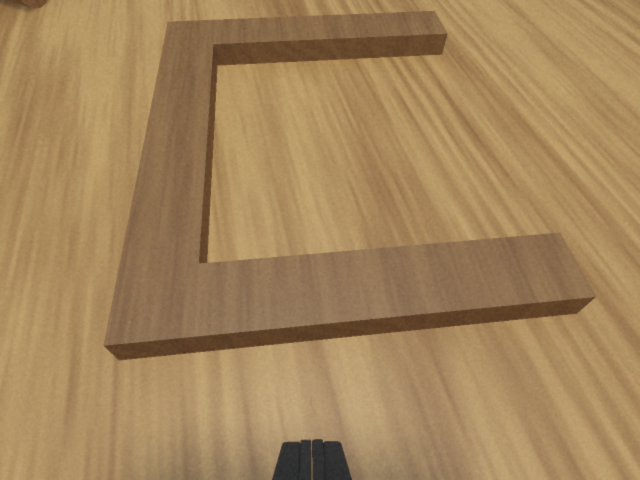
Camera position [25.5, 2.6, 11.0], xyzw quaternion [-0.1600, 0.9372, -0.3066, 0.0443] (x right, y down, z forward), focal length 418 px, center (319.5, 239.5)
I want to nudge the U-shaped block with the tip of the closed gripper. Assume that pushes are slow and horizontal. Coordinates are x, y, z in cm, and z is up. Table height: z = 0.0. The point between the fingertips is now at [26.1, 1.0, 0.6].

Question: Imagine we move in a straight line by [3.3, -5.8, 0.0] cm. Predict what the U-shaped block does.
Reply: It slides along with almost no turn.

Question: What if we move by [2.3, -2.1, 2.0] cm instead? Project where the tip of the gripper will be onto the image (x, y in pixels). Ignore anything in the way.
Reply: [248, 302]
